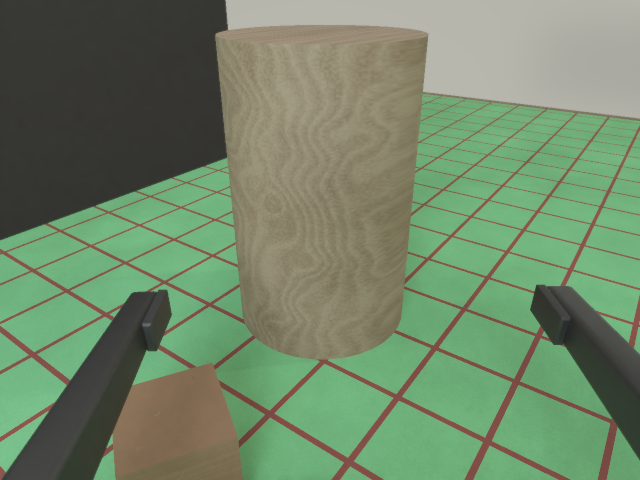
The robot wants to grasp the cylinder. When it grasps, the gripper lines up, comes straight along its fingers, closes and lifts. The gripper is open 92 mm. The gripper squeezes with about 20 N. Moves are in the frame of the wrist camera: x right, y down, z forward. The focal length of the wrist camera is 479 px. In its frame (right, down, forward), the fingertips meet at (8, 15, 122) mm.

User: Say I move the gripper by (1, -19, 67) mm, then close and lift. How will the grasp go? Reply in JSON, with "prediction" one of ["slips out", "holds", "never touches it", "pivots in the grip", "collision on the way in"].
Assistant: {"prediction": "holds"}

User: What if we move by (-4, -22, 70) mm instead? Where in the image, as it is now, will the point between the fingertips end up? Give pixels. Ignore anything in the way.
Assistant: (329, 222)

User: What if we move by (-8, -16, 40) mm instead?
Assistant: (320, 237)

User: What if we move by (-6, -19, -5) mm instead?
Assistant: (330, 222)

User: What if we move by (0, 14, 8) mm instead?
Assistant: (350, 348)

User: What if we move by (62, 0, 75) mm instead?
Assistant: (490, 275)

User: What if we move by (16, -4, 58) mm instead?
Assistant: (383, 269)
